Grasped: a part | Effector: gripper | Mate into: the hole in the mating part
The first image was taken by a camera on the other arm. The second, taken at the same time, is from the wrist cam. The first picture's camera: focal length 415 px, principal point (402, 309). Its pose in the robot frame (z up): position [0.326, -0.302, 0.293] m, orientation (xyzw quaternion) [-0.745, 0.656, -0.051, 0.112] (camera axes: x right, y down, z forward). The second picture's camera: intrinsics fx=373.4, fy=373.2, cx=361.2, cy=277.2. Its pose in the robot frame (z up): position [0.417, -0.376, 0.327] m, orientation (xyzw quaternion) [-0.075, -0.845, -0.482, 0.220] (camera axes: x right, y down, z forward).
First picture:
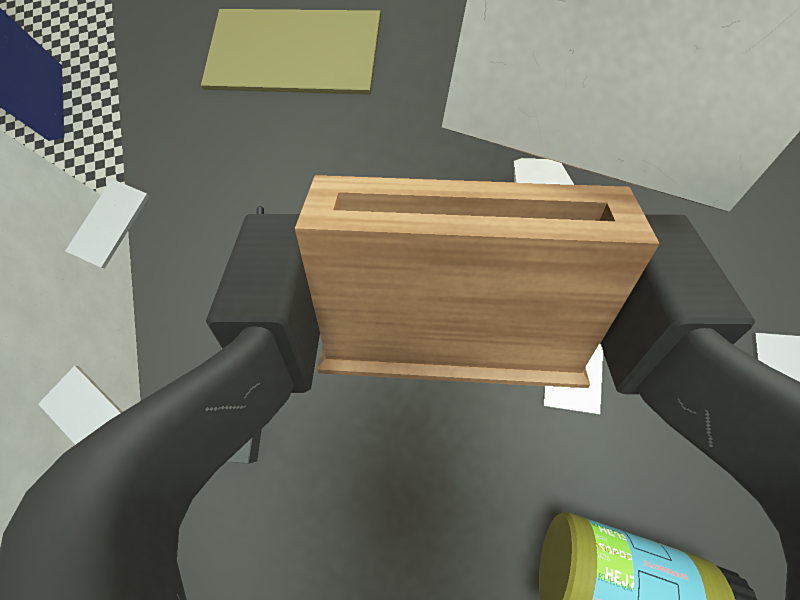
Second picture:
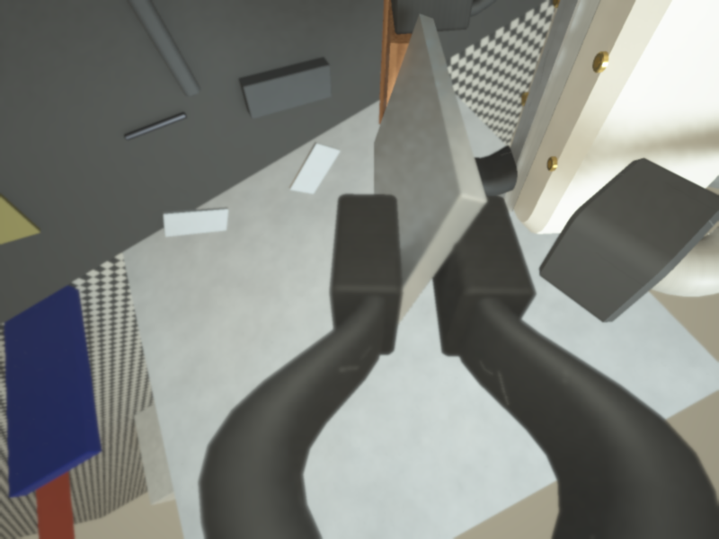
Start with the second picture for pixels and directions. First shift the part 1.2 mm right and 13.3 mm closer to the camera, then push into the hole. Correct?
No. That move goes the wrong way. Swing the part's rear end 7° farther from the camera, pivoting on its tip. Twist it 16° counterclockwise, as seen from its rear end. Move the part 1.2 mm right and 13.3 mm farther from the camera. Then slide it straight in.
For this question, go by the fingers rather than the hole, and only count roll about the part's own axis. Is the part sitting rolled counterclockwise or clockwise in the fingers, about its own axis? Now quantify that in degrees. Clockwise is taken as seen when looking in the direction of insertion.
16° clockwise
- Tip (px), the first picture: (579, 162)
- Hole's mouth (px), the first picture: (471, 206)
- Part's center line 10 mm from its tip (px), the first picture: (620, 77)
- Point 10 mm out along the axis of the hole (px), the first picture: (482, 132)
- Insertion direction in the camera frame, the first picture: [0.00, 0.66, 0.75]
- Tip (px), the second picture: (399, 88)
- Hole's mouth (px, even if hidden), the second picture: (405, 118)
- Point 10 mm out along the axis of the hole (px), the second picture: (406, 139)
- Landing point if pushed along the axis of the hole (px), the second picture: (399, 77)
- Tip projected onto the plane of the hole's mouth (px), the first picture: (566, 197)
